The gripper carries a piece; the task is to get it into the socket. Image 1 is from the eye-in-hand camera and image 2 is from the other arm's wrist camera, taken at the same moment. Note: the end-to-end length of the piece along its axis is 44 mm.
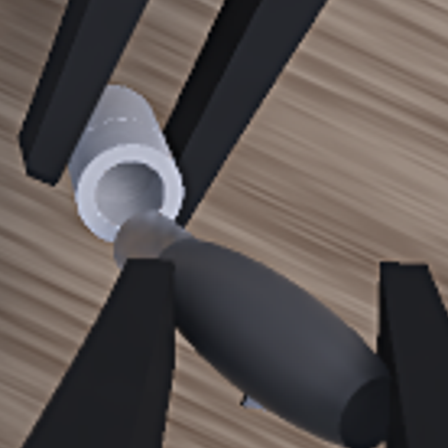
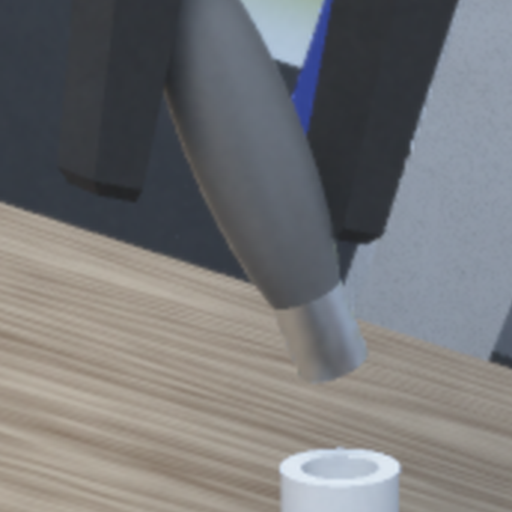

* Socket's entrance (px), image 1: (130, 194)
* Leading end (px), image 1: (142, 241)
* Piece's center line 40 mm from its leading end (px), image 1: (348, 397)
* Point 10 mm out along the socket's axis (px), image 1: (140, 226)
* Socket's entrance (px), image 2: (340, 466)
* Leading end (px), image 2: (334, 365)
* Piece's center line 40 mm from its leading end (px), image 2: (192, 11)
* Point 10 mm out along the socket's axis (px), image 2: (339, 378)
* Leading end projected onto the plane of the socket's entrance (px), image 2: (334, 463)
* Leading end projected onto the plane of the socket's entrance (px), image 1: (130, 205)

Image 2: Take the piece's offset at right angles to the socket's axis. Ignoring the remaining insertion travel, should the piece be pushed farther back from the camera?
No.

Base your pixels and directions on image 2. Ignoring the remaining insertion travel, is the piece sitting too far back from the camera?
Yes.

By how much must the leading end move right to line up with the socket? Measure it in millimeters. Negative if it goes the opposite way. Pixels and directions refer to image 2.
+0.6

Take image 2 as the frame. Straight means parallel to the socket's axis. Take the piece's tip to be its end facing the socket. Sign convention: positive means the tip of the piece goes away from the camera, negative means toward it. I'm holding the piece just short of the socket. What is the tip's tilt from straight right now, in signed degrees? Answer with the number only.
9

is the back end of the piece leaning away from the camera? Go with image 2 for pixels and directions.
no

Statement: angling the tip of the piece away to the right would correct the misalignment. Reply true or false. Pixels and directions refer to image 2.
false

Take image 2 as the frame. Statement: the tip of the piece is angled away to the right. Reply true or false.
true

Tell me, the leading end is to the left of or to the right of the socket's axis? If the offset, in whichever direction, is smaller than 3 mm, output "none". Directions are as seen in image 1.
none
